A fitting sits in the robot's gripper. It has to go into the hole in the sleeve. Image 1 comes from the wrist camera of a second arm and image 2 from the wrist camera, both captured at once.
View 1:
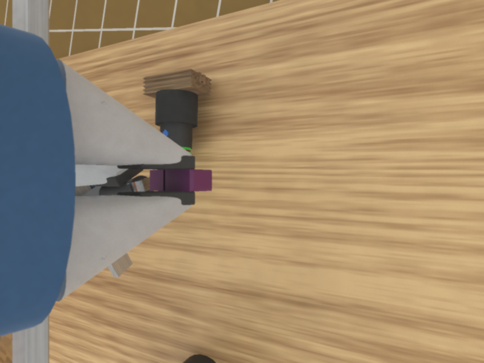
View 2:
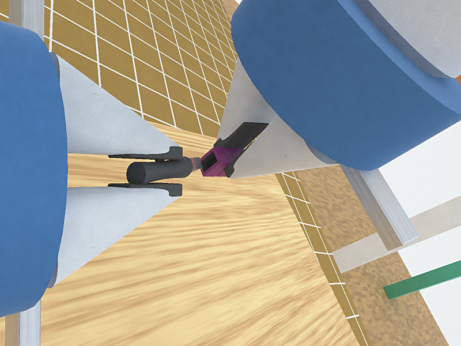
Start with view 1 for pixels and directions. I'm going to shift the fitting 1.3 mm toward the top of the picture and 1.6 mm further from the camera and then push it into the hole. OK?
No. That move goes the wrong way. Tilt the fitting's rear end 8 deg toward the top of the picture, pivoting on its leading end. Twist it 14 deg anticlockwise, as seen from its rear end. Shift the fitting 1.3 mm toward the top of the picture and 1.6 mm nearer to the camera. Then slide it straight in.
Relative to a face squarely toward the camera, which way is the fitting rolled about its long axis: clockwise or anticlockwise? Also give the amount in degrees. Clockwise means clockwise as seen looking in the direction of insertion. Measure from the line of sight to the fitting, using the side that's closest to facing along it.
Clockwise, 5 deg
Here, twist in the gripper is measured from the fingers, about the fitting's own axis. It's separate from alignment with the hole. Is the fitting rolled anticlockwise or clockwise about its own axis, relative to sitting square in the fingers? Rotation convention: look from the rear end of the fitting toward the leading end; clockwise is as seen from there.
Anticlockwise
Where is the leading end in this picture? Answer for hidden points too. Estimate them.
x=151, y=183
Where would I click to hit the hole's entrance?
x=161, y=180
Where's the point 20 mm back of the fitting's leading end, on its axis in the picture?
x=124, y=188
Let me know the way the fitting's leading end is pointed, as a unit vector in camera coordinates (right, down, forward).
[0.81, -0.14, -0.57]
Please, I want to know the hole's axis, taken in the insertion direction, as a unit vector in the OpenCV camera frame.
[0.82, 0.00, -0.57]
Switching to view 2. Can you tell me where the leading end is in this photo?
x=194, y=165
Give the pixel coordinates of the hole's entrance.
x=208, y=161
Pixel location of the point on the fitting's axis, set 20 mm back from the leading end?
x=160, y=170
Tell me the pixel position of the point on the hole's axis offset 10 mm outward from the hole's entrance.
x=192, y=161
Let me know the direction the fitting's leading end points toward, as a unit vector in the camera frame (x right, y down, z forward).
[0.61, -0.12, 0.78]
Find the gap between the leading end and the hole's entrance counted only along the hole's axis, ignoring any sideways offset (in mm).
8.7 mm
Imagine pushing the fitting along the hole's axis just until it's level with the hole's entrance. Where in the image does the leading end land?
x=207, y=165
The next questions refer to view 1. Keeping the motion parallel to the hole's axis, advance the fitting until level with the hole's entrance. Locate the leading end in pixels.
x=164, y=183
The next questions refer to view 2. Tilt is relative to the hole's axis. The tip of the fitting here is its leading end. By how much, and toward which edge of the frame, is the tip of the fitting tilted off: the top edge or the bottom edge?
7° toward the top edge
